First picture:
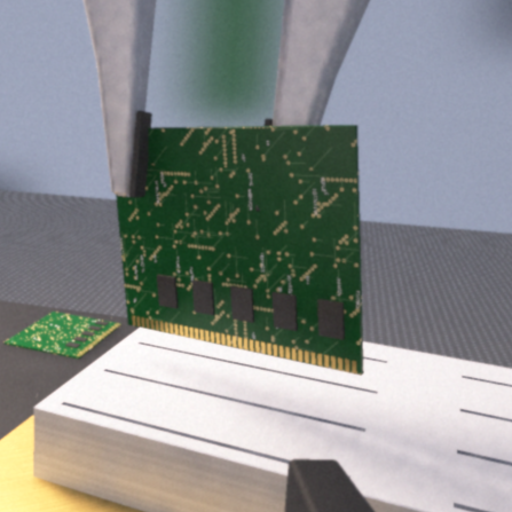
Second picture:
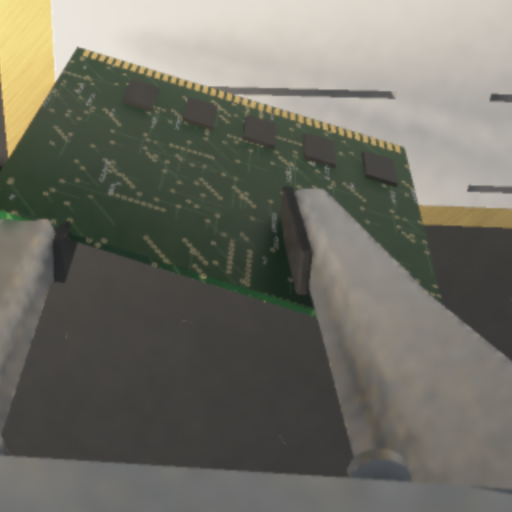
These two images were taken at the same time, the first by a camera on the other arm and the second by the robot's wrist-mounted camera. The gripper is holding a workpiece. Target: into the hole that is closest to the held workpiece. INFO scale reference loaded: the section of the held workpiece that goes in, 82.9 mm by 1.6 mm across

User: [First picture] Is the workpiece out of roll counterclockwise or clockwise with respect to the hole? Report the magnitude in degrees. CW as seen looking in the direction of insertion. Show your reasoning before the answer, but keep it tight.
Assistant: Across its leading end, its midline runs from (133, 325) to (356, 373)
Matched to the hole, that would run from (117, 335) to (365, 359)
So it's rolled about 14° clockwise
Answer: clockwise, 14°
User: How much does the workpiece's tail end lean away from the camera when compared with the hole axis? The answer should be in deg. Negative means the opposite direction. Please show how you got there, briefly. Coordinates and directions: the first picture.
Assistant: If it were straight, the workpiece would be seen about 68° from end-on
It's seen about 67° from end-on
Its tail end leans 68 - 67 = 1° closer to the camera, so its leading end points farther from the camera
Answer: -1
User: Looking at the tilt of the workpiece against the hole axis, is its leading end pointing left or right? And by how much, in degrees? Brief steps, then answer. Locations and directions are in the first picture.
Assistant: Leading end at (232, 346)
50 mm back along its center line: (222, 187)
If it were straight, that would be at (242, 187)
The difference has a component of 19.9 px left
At about 3.43 px/mm, that's 19.9 / 3.43 = 5.8 mm
Its tail end leans asin(5.8 / 50) = 7° that way, so its leading end points right
Answer: right, 7°
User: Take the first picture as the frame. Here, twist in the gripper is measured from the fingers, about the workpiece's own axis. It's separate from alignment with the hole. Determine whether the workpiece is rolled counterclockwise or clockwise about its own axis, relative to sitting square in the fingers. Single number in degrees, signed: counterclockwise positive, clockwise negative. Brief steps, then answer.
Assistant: Across its leading end, its midline runs from (133, 325) to (356, 373)
Square in the fingers, that would run from (118, 335) to (365, 359)
So it's rolled about 14° clockwise
Answer: -14
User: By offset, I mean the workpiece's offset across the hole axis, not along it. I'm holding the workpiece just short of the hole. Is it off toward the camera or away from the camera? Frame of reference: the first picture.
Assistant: It's off away from the camera.
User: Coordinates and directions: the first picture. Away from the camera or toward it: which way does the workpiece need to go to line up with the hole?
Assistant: toward
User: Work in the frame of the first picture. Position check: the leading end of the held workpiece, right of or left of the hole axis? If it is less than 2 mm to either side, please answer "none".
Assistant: none
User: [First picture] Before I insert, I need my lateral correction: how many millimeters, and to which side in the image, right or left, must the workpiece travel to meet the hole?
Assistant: 1.4 mm, left
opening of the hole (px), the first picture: (224, 397)
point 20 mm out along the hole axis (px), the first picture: (228, 336)
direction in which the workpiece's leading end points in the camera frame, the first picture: [0.09, 0.98, 0.20]
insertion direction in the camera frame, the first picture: [-0.03, 0.98, 0.20]
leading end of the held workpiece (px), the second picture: (238, 98)
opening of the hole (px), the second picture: (234, 90)
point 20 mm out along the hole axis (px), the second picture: (237, 124)
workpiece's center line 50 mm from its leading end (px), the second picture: (222, 219)
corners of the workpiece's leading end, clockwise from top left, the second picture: (85, 48), (396, 144), (394, 149), (83, 54)
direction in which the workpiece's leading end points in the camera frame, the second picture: [0.19, -0.52, 0.83]
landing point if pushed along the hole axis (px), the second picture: (236, 75)
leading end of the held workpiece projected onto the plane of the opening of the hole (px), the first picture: (229, 392)
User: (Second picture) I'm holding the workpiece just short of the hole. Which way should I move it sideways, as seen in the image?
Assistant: Left.
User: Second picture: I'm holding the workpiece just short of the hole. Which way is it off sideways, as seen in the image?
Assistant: Right.
